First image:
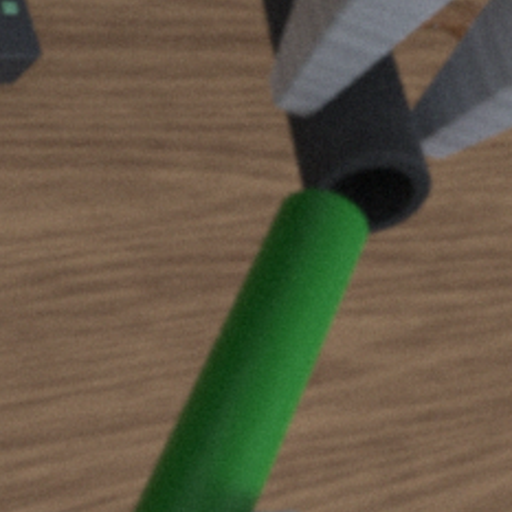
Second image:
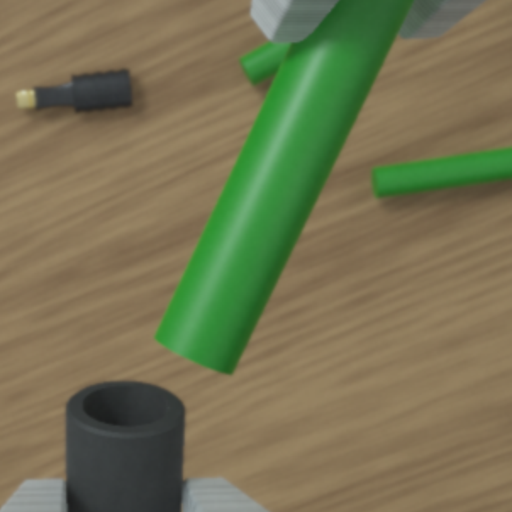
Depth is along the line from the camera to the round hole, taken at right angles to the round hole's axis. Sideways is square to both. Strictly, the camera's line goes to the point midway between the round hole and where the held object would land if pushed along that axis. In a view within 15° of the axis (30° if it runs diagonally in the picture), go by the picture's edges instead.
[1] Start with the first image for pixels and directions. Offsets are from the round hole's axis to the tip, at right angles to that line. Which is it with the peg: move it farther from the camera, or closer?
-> Move it farther from the camera, 5 mm.
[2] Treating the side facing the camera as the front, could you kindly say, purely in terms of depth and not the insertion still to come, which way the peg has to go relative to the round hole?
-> Toward the back
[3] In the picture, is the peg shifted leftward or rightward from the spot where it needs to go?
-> It's shifted leftward.
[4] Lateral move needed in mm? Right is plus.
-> 5 mm
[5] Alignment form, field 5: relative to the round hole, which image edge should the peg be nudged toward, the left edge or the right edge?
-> Right edge
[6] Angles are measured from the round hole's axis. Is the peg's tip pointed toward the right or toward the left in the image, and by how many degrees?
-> Toward the right, 25.8°
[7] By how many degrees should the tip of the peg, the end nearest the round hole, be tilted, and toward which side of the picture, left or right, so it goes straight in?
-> 25.8° to the left
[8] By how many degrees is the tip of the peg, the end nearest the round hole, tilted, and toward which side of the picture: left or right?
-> 25.8° to the right
